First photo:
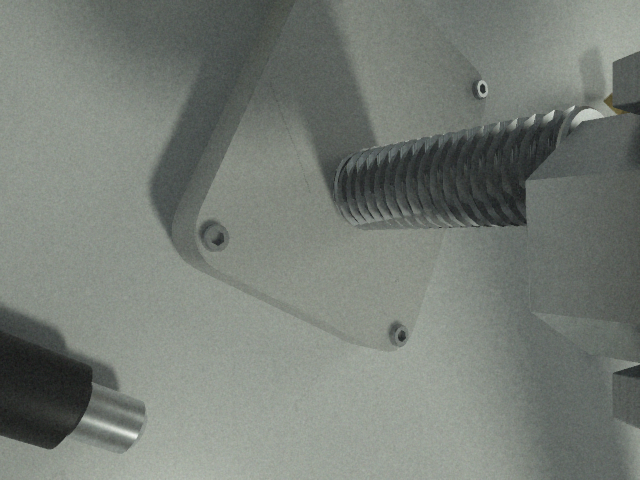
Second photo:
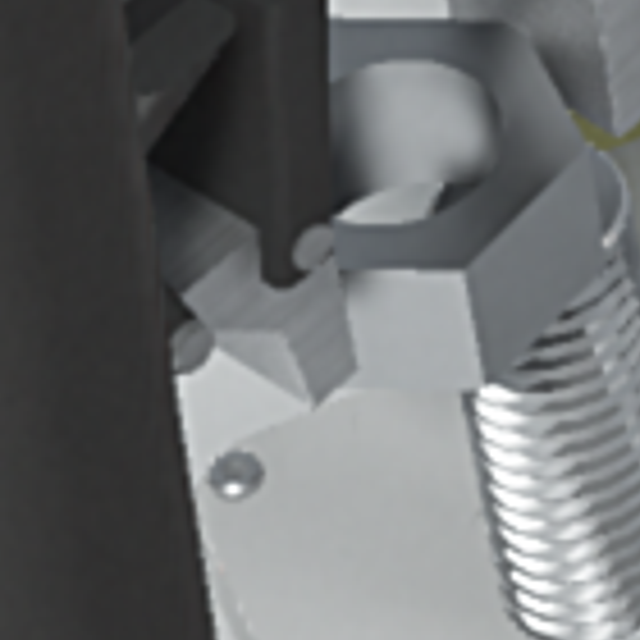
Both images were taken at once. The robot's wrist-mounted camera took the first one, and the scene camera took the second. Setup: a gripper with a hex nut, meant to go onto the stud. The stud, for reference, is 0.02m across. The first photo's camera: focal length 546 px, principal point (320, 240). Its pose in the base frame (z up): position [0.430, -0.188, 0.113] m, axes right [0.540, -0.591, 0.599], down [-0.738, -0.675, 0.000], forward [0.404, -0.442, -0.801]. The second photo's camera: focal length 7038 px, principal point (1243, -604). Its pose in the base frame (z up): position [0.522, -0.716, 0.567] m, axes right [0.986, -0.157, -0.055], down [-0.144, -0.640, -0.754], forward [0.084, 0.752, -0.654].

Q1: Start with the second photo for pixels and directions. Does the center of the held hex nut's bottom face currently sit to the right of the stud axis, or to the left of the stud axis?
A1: left
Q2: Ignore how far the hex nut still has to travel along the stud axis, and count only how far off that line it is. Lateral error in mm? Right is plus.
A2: -11 mm
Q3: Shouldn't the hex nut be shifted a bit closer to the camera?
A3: No
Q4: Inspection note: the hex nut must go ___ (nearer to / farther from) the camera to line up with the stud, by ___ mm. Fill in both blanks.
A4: Farther from, 5 mm
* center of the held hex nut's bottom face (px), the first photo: (584, 238)
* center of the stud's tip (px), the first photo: (593, 164)
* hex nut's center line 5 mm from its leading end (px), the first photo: (616, 238)
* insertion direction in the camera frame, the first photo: [-0.60, 0.00, 0.80]
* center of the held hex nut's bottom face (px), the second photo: (417, 263)
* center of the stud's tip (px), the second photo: (528, 203)
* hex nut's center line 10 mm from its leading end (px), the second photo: (403, 192)
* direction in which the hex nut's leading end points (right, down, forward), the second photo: [0.05, 0.75, 0.65]
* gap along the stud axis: 0.000 m
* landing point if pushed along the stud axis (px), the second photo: (417, 264)
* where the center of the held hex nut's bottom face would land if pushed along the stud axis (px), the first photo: (583, 238)
